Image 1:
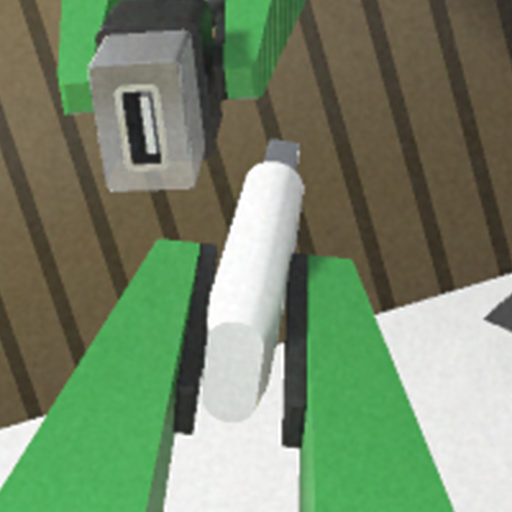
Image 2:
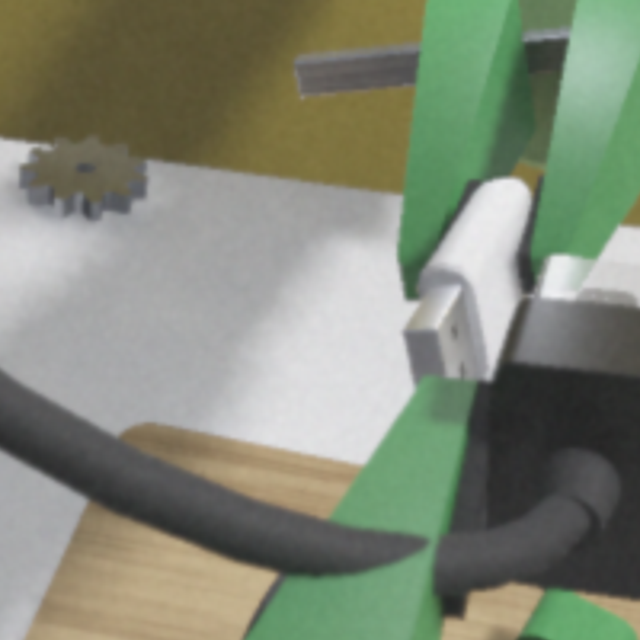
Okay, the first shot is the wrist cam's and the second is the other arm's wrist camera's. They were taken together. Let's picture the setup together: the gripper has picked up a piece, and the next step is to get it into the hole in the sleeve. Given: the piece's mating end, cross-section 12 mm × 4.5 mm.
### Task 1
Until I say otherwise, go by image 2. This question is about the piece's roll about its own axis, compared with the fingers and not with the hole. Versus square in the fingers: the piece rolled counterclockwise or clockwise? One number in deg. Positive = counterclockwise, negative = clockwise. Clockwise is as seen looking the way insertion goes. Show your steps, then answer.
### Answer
Across its leading end, its midline runs from (410, 376) to (446, 374)
Square in the fingers, that would run from (409, 375) to (446, 375)
So it's rolled about 2° clockwise
Answer: -2

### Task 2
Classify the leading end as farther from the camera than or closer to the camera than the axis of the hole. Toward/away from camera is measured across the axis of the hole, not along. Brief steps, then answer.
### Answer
Image 2: leading end at (427, 375), hole at (604, 347)
Image 1: leading end at (280, 176), hole at (141, 128)
Let g be the gap along the axis, d the offset away from image 2's camera, and s the offset to the right in image 2
s ≈ -18.3 mm
In image 2 it looks -7.5 mm out along the axis: 0.49 g - 0.87 d - 0.1 s = -7.5
In image 1 it looks -1.1 mm out along the axis: 0.45 g + 0.67 d + 0.58 s = -1.1
Solving: g = 2.8 mm, d = 12.3 mm
Answer: farther

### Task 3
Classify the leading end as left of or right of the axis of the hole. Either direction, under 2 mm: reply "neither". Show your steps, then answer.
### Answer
Leading end at (427, 375), hole at (604, 347)
Gap along the axis ≈ 2.6 mm
Pushed straight in, it lands at (423, 387)
Its miss has a component of 160.6 px left
Scale that way ≈ 8.78 px/mm
Offset = 160.6 / 8.78 = 18.3 mm
Answer: left

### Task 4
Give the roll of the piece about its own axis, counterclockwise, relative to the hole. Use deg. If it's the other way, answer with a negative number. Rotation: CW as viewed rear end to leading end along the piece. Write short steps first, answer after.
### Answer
Across its leading end, its midline runs from (410, 376) to (446, 374)
Matched to the hole, that would run from (409, 372) to (446, 378)
So it's rolled about 12° clockwise
Answer: -12

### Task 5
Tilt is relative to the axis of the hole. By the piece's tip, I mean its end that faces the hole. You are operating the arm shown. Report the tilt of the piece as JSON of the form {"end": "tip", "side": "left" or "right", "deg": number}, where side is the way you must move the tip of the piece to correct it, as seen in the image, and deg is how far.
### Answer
{"end": "tip", "side": "right", "deg": 4}

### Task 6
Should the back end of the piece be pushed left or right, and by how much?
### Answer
Left, 4°
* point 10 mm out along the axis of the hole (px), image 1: (130, 157)
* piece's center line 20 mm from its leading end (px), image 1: (263, 246)
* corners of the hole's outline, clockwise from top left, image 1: (120, 92), (151, 90), (162, 163), (131, 165)
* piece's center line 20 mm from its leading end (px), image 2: (469, 300)
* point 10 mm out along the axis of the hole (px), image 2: (612, 306)
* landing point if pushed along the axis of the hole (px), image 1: (281, 168)

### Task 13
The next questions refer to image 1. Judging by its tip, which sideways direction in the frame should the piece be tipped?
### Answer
Left
